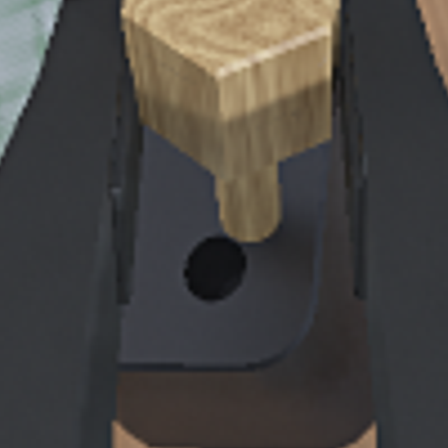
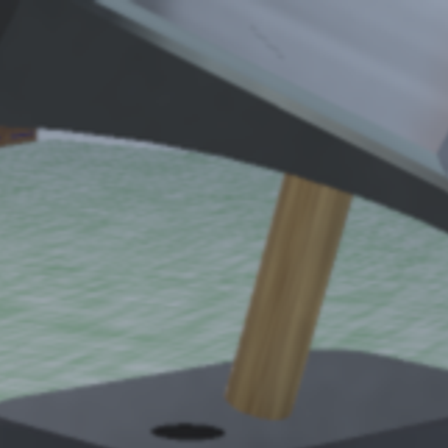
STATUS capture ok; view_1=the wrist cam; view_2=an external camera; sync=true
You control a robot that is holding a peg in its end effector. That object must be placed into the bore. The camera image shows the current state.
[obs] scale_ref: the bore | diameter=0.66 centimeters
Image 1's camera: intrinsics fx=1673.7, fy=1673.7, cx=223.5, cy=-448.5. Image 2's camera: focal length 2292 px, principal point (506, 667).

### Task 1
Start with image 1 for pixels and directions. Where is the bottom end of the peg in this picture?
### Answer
(249, 212)

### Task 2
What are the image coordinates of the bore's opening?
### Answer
(215, 268)

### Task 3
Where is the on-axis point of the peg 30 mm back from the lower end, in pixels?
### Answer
(239, 61)

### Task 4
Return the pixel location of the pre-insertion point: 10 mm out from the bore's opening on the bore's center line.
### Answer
(180, 227)

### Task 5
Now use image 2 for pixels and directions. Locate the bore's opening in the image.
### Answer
(188, 432)

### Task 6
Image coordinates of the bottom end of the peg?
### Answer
(258, 404)

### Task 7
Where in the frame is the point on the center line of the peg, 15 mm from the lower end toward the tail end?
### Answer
(301, 246)

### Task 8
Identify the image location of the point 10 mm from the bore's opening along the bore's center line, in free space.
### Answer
(189, 319)

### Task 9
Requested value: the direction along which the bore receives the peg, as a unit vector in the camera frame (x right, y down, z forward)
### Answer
[-0.05, 0.94, 0.32]

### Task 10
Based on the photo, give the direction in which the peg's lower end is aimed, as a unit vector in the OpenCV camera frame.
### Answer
[-0.30, 0.84, 0.45]

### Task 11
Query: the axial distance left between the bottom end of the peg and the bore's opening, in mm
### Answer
2.6 mm

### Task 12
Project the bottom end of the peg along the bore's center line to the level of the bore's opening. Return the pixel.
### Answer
(257, 433)

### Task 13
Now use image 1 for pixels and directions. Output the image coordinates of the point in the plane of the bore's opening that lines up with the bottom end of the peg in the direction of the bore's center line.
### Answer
(258, 223)

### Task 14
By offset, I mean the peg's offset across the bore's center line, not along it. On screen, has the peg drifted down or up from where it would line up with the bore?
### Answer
Up

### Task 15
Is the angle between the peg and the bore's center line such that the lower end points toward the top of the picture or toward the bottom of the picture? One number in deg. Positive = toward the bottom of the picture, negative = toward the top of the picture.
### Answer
0

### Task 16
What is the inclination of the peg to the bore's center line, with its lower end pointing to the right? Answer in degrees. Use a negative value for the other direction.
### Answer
-17

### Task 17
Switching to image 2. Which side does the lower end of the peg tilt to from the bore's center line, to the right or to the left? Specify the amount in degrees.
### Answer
left, 13°

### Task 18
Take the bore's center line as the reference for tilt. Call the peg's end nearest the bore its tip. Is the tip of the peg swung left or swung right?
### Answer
It's swung left.
